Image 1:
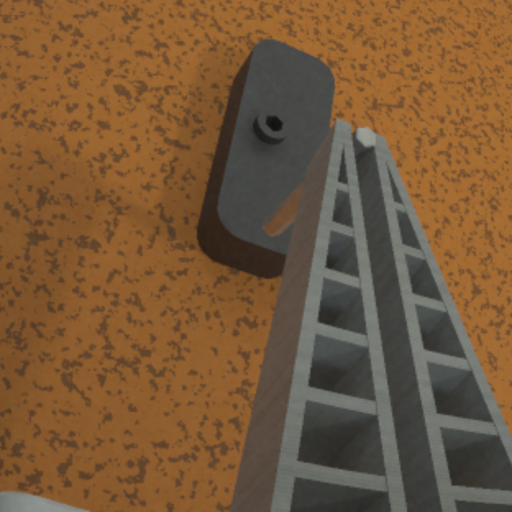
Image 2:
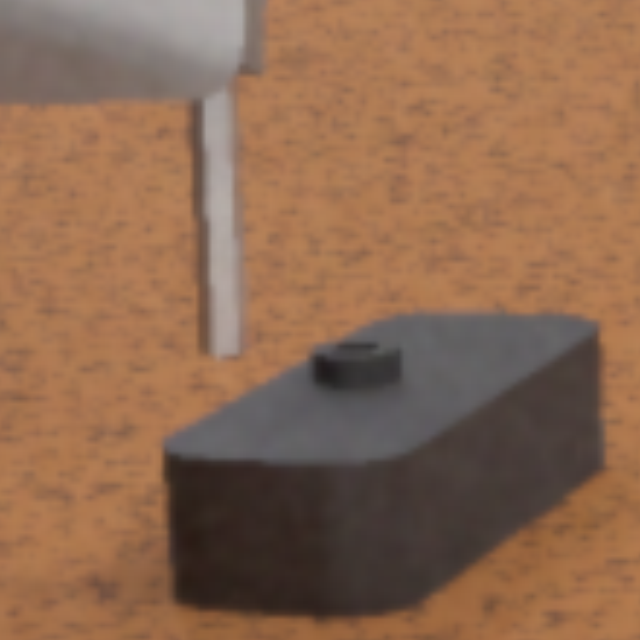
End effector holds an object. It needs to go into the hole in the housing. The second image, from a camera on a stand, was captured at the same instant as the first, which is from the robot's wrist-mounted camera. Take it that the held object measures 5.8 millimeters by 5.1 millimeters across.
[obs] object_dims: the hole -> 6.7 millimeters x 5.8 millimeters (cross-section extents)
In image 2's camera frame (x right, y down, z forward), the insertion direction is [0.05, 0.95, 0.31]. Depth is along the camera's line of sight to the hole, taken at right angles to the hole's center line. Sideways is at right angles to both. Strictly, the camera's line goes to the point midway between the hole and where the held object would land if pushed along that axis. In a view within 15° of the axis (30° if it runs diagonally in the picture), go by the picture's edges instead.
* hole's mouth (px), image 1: (274, 123)
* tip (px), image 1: (271, 227)
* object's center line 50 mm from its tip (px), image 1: (367, 136)
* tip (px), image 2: (224, 354)
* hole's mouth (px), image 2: (355, 347)
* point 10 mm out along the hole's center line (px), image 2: (351, 269)
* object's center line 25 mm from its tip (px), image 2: (215, 141)
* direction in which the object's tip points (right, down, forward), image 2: [0.03, 0.95, 0.31]
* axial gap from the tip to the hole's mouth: 9 mm
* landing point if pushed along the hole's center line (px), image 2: (229, 428)
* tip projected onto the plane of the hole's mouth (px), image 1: (258, 240)
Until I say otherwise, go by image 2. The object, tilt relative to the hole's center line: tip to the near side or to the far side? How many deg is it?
far side, 0.5 degrees
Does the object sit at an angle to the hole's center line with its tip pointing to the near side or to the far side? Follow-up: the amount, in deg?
far side, 0.5 degrees
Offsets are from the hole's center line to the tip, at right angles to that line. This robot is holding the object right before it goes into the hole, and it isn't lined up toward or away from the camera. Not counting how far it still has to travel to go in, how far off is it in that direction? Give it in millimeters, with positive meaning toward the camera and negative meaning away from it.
+40 mm
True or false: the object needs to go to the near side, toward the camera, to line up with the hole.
False
